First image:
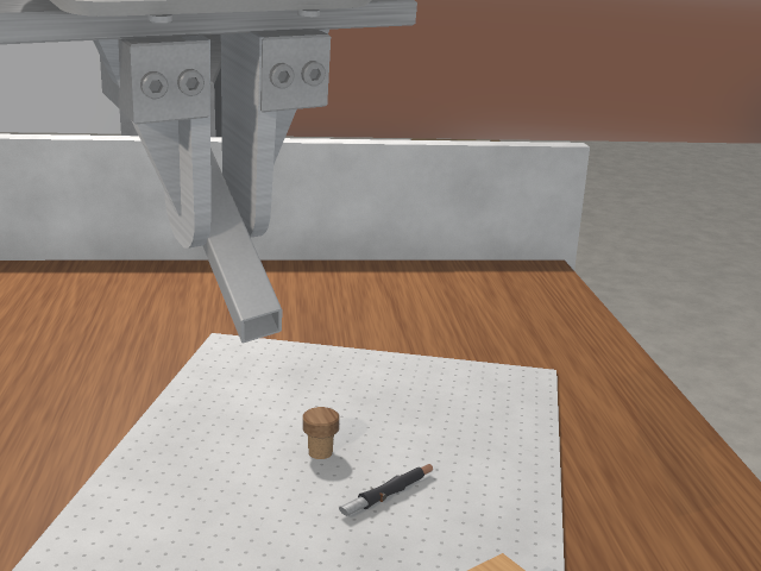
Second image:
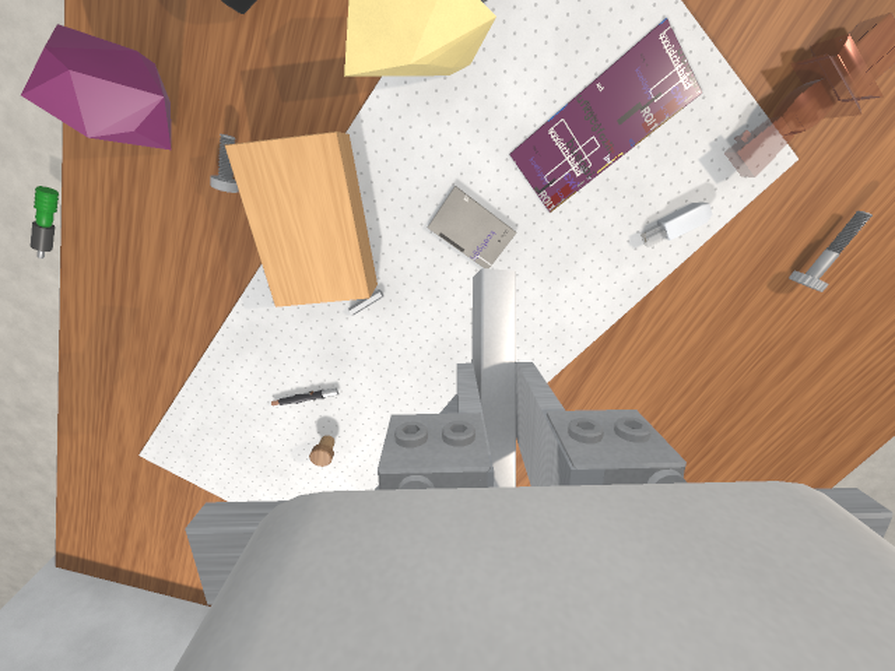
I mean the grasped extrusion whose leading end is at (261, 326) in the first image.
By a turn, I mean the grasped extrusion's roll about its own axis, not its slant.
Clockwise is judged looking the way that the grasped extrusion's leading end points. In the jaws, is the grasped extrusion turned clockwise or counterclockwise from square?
clockwise
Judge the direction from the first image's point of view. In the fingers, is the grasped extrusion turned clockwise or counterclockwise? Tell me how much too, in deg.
counterclockwise, 12°
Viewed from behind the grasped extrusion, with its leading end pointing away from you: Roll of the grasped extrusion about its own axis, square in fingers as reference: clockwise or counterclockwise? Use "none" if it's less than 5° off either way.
clockwise
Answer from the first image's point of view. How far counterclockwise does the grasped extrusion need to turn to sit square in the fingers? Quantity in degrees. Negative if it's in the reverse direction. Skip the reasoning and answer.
-12
